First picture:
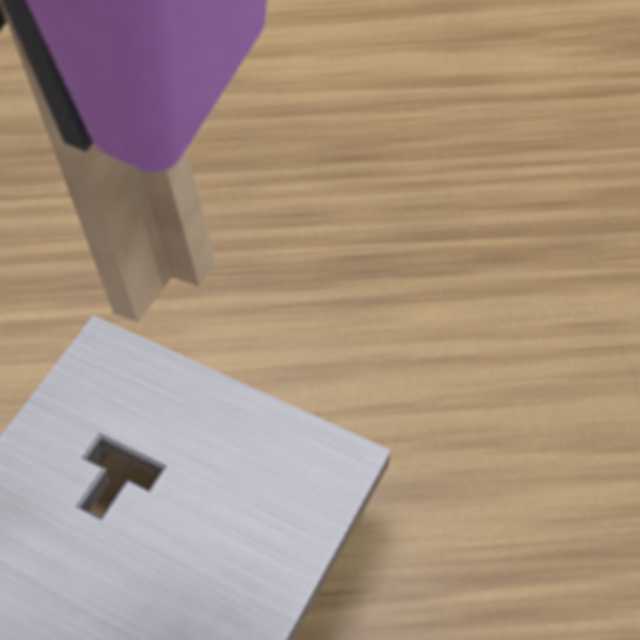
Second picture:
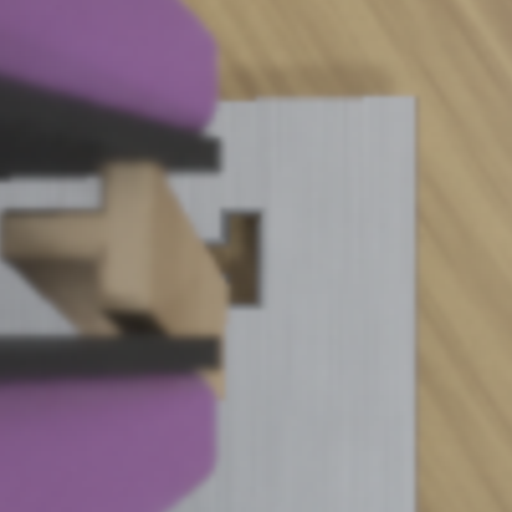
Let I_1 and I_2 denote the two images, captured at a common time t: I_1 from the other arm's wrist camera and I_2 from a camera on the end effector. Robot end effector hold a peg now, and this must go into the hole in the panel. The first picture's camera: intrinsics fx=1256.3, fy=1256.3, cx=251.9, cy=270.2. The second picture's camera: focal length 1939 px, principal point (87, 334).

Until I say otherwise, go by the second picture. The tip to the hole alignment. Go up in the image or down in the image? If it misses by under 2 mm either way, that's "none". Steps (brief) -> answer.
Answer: Tip at (169, 344), hole at (212, 258)
Gap along the axis ≈ 41.8 mm
Pushed straight in, it lands at (234, 354)
Its miss has a component of 96.2 px down in the image
Scale that way ≈ 10.19 px/mm
Offset = 96.2 / 10.19 = 9.4 mm
Answer: Up
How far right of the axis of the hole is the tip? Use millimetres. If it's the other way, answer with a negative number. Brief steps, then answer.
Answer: Tip at (169, 344), hole at (212, 258)
Gap along the axis ≈ 41.8 mm
Pushed straight in, it lands at (234, 354)
Its miss has a component of 21.4 px right
Scale that way ≈ 10.25 px/mm
Offset = 21.4 / 10.25 = 2.1 mm
Answer: 2.1
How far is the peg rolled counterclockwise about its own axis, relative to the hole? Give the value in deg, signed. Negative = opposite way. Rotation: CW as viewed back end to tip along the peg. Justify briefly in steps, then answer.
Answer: Across its tip, its midline runs from (119, 344) to (218, 344)
Matched to the hole, that would run from (119, 344) to (218, 344)
So it's rolled about 0°
Answer: 0
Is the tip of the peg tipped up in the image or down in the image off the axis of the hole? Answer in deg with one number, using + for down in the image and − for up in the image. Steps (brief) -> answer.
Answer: Tip at (169, 344)
30 mm back along its center line: (100, 263)
If it were straight, that would be at (94, 332)
The difference has a component of 69.1 px up in the image
At about 16.3 px/mm, that's 69.1 / 16.3 = 4.2 mm
Its back end leans asin(4.2 / 30) = 8° that way, so its tip points down in the image
Answer: 8
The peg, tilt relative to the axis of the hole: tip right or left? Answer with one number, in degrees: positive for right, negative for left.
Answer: -1
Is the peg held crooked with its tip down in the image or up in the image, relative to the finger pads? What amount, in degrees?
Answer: 10° down
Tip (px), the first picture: (152, 288)
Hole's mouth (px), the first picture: (110, 480)
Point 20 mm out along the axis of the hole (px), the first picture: (87, 391)
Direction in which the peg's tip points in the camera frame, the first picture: [0.15, 0.67, 0.73]
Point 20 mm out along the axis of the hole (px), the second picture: (183, 242)
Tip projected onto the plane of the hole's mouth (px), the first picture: (187, 499)
